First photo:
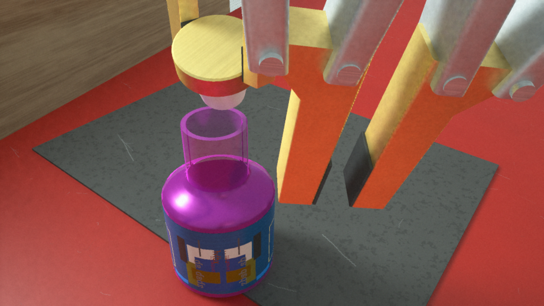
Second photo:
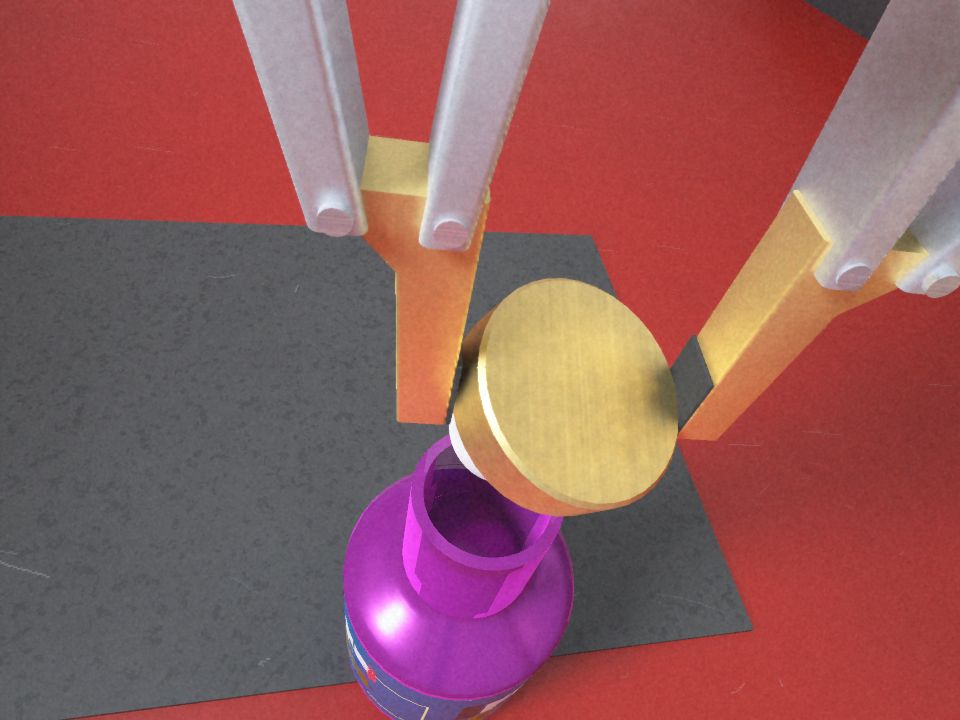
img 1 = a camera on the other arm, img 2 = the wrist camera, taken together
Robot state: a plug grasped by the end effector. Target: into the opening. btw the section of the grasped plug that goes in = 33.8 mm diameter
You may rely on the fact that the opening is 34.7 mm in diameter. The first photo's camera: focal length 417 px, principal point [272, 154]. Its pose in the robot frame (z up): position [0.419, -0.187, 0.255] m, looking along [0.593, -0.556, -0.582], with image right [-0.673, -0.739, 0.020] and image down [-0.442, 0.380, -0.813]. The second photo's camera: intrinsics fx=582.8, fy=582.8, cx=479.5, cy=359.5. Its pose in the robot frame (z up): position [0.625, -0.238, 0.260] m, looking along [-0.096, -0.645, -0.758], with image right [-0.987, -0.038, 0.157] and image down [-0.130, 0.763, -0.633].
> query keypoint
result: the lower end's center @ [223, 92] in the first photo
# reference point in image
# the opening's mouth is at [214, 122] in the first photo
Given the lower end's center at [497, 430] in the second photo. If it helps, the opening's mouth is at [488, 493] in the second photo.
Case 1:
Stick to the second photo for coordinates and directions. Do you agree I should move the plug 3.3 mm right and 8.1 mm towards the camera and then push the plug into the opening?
No. Tilt the plug's back end 22° left and 12° away from the camera, pivoting on its lower end. Then make that move, and push it straight in.

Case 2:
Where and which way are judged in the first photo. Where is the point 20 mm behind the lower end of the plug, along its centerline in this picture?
[220, 70]

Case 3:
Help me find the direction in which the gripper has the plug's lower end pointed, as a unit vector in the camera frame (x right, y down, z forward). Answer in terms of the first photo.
[-0.02, 0.50, 0.87]

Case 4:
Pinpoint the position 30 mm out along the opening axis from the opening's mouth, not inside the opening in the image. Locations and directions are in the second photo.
[511, 432]

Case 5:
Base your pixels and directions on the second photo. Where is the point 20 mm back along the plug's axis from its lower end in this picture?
[537, 410]

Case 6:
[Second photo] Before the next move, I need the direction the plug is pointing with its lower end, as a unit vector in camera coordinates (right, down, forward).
[-0.43, 0.32, 0.84]

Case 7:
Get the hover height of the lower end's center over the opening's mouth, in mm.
17.0 mm

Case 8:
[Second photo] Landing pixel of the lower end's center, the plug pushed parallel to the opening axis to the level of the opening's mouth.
[485, 463]

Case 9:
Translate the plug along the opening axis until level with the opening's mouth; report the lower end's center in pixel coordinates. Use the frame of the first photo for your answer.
[224, 116]
